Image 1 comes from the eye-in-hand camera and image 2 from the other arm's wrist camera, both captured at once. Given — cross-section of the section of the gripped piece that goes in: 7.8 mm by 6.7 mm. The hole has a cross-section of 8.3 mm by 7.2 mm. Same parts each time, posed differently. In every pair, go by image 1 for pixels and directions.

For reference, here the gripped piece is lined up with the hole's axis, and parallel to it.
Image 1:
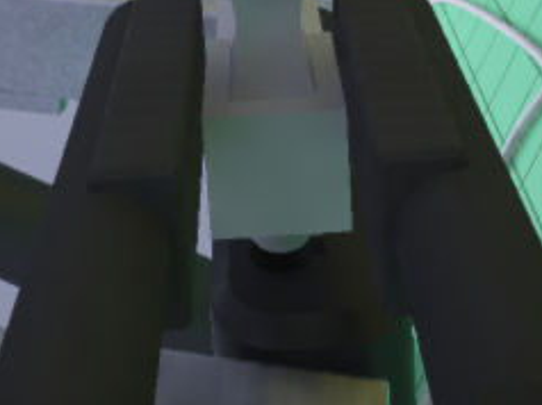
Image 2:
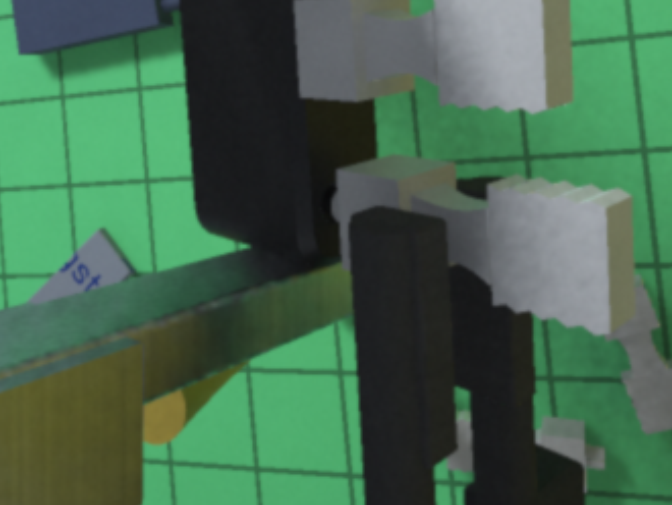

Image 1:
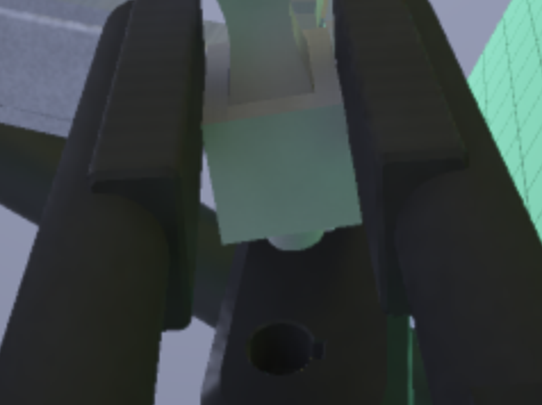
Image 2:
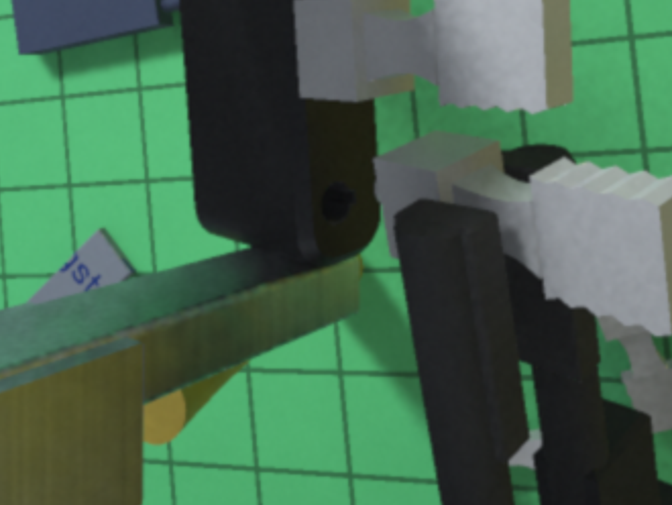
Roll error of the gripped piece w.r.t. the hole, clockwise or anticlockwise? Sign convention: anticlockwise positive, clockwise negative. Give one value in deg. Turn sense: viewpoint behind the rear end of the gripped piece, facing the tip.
9.2

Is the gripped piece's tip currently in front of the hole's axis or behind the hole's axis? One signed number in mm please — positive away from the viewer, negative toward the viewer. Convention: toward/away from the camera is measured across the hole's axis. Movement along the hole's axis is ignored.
3.9
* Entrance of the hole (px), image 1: (280, 346)

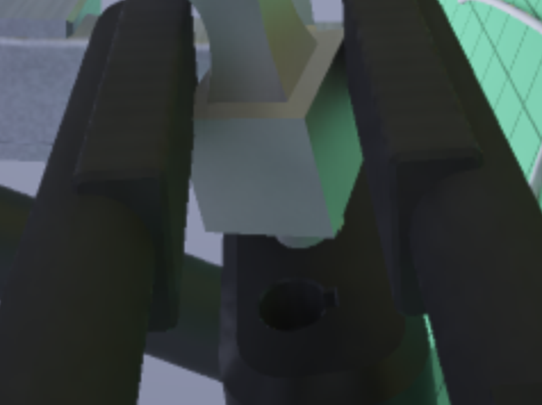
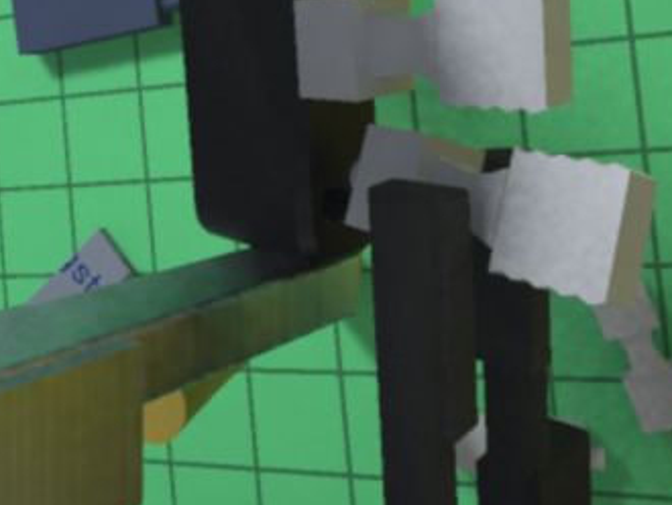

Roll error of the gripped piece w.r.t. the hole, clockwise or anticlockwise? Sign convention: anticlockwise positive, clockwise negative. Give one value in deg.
-21.2

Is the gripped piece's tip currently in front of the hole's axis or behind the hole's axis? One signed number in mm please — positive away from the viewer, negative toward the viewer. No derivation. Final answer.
5.1
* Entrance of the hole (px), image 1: (292, 302)

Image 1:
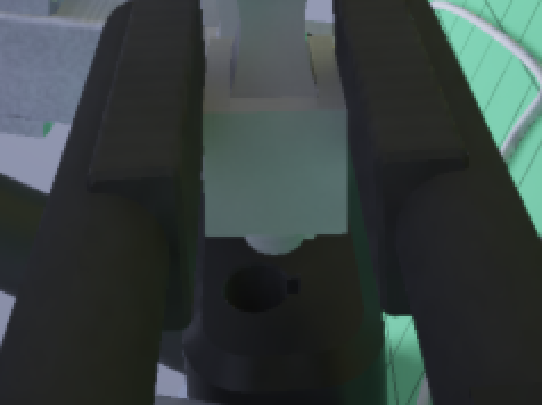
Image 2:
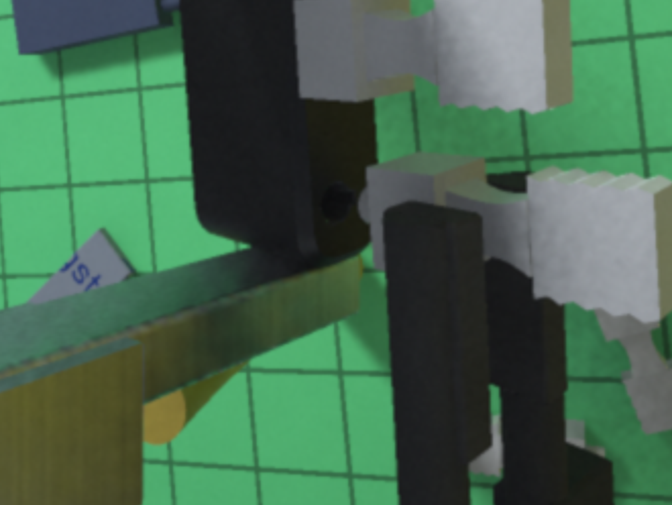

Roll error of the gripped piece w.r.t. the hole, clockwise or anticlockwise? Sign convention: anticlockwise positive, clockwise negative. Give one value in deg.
0.0

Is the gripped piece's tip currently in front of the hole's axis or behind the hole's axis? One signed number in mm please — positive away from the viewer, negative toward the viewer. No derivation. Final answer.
0.2
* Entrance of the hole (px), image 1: (256, 286)
